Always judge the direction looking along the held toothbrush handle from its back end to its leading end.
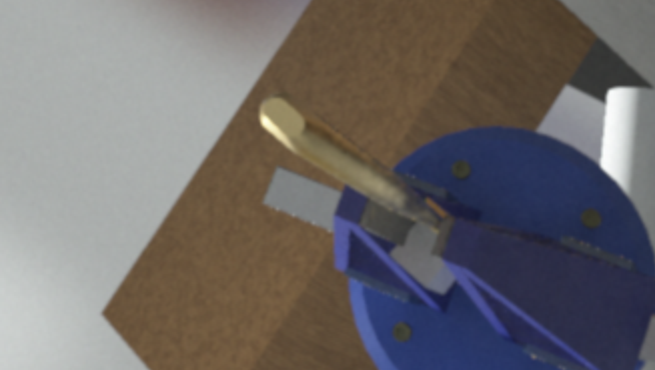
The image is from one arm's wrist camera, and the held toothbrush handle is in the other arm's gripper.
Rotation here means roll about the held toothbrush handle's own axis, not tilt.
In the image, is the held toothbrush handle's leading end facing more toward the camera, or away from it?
toward
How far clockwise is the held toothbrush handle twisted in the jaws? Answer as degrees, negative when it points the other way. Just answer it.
-19
